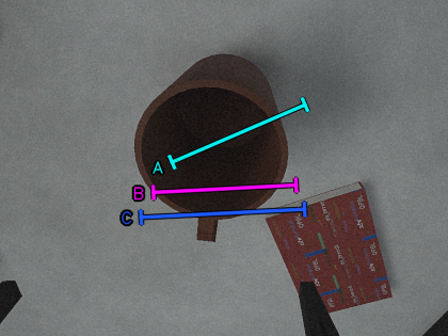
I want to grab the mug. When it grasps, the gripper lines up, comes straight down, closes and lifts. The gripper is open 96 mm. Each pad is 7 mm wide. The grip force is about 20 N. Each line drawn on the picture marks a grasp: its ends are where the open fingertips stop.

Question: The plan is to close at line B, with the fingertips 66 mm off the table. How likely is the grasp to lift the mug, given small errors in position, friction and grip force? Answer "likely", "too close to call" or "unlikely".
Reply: likely
